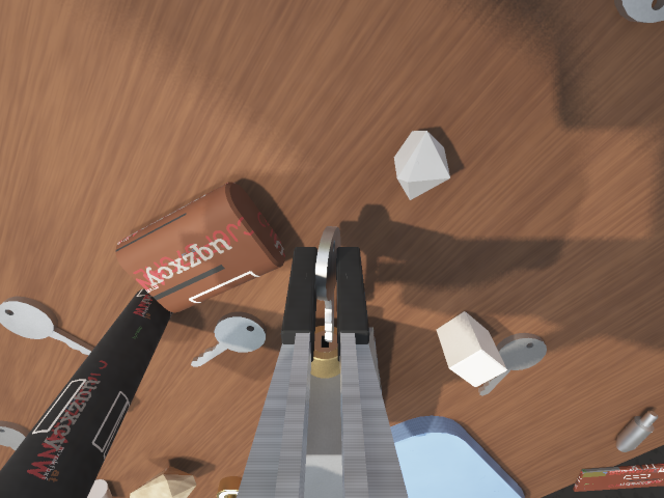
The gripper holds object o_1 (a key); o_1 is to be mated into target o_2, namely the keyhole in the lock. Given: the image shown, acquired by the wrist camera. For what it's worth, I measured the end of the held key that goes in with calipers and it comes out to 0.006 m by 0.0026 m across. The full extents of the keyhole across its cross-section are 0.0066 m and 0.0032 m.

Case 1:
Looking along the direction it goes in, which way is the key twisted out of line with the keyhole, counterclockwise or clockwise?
It's twisted 12° clockwise out of line.

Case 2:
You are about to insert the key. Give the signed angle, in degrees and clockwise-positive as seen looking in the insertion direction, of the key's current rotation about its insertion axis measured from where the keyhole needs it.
+12°

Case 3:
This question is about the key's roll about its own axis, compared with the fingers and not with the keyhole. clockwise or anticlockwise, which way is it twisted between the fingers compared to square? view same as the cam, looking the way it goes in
clockwise

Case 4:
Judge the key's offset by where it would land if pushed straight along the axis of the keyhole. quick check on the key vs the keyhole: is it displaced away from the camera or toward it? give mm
toward the camera, 3.1 mm

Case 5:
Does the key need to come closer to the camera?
No.

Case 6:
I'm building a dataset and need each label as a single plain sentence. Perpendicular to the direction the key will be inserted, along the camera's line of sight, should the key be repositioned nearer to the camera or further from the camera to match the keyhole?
It should be repositioned further from the camera.

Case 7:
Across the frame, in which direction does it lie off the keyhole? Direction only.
right

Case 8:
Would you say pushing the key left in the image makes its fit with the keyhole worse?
No

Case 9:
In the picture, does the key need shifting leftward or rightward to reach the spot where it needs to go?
It needs shifting leftward.
